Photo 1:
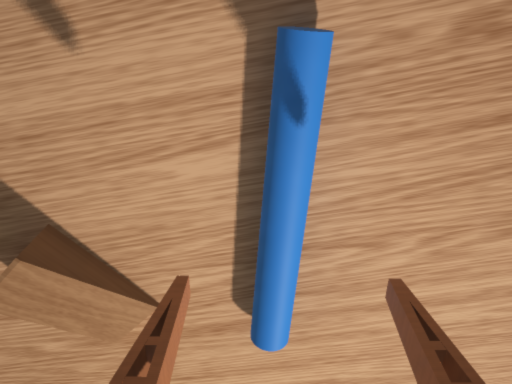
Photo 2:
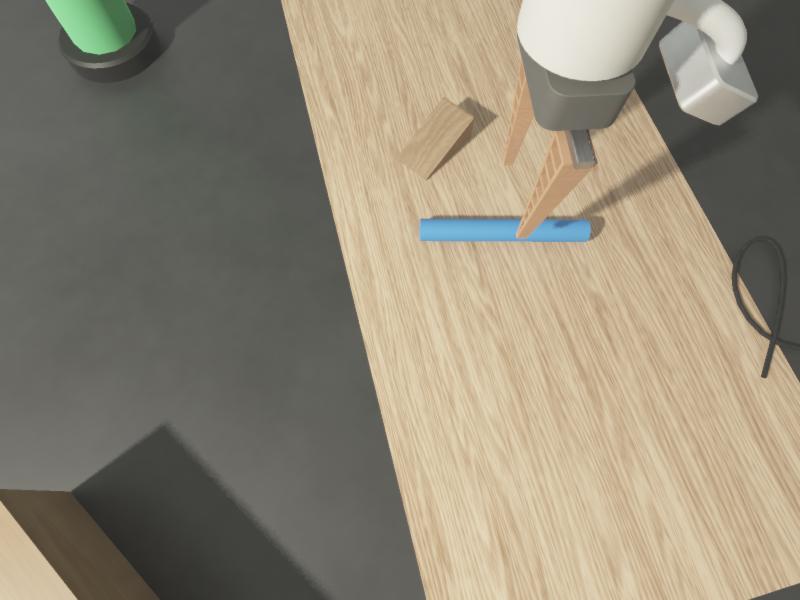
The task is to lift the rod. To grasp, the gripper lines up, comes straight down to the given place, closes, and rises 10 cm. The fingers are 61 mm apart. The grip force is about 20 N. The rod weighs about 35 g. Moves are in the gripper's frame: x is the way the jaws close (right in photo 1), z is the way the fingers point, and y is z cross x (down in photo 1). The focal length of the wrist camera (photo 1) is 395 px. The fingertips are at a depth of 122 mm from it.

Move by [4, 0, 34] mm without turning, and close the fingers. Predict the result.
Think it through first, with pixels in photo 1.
Open fingertips: [213, 228] and [371, 229]
Their height above the table: 22 mm
Way in: clear.
Between the pads: nothing. They close 3 mm short of it.
Answer: The fingers miss it, and close on air.

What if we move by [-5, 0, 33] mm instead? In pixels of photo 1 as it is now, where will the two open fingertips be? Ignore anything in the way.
[191, 229] and [350, 231]

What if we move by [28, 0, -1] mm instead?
[280, 288] and [480, 291]

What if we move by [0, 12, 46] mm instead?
[210, 237] and [353, 239]

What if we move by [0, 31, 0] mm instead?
[196, 355] and [373, 358]

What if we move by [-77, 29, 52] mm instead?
[49, 261] and [179, 262]
